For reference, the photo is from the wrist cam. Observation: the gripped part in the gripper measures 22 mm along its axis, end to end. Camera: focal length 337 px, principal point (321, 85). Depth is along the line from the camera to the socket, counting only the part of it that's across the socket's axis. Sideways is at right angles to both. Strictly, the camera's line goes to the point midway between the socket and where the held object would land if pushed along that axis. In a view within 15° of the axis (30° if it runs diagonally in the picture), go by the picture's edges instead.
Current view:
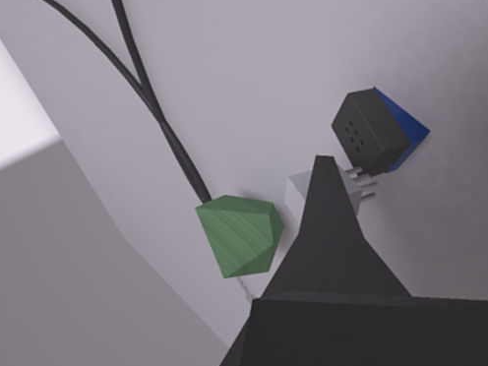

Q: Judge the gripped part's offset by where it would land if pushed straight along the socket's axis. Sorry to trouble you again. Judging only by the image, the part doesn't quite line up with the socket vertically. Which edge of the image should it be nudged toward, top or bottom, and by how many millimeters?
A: Top, 13 mm
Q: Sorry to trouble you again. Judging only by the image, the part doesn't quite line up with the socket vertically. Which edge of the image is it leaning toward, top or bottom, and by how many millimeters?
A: Bottom, 13 mm
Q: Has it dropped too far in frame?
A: Yes
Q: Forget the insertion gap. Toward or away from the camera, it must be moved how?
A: Away from the camera
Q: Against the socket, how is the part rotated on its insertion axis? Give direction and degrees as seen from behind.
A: Anticlockwise 26.1°
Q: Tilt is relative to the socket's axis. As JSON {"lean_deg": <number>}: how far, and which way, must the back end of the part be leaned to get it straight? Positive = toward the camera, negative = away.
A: {"lean_deg": -3.0}
